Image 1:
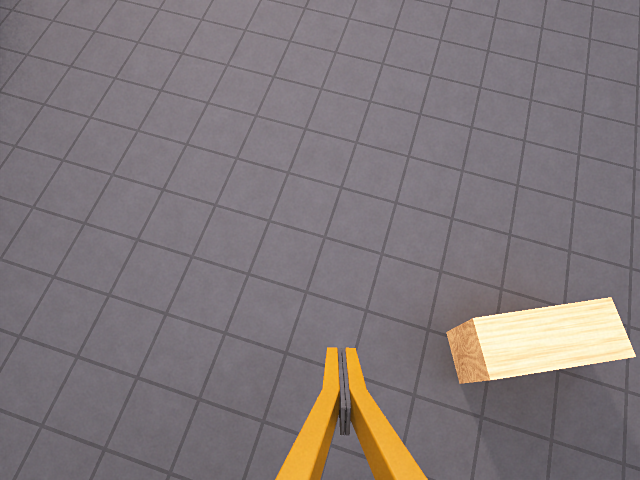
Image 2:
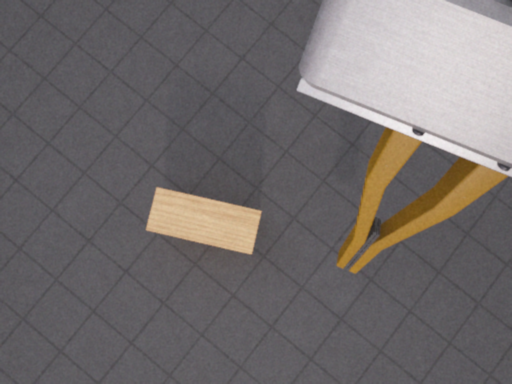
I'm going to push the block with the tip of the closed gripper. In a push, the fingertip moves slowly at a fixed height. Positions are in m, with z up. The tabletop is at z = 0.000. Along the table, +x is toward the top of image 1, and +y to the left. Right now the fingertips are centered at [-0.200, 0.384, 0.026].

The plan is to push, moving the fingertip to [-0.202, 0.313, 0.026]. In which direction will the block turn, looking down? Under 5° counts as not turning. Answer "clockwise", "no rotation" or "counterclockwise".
counterclockwise
